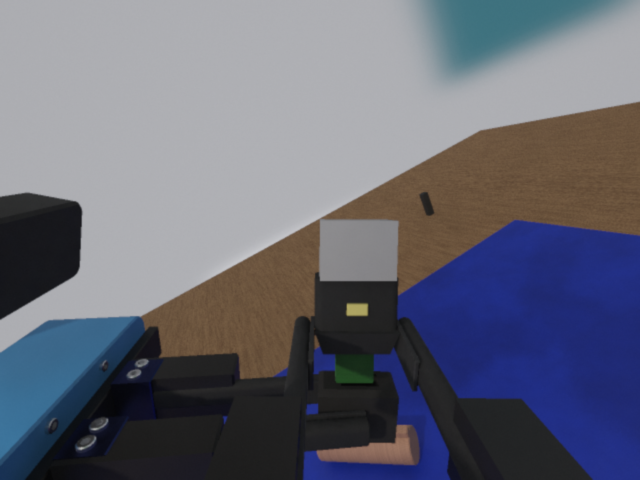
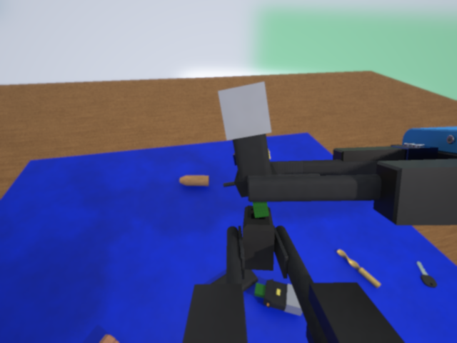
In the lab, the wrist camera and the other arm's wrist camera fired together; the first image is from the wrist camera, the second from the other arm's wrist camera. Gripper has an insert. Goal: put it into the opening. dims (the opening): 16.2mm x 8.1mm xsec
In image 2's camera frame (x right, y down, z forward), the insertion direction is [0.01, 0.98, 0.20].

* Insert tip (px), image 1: [353, 378]
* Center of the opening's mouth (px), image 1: [359, 379]
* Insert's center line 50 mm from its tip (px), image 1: [355, 263]
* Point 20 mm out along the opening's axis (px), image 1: [361, 339]
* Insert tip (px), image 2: [261, 211]
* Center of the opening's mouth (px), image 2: [257, 213]
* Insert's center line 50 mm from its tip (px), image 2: [247, 125]
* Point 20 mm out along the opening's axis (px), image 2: [258, 181]
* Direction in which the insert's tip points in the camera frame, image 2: [0.18, 0.97, 0.19]
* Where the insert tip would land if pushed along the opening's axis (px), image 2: [261, 215]
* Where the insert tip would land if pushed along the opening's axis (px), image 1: [353, 382]
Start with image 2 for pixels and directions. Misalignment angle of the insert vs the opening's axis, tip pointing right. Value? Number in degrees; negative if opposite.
9
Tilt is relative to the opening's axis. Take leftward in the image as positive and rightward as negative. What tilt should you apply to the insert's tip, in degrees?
9°
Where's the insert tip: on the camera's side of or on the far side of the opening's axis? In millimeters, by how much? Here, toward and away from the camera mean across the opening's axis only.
Camera's side, 2.6 mm
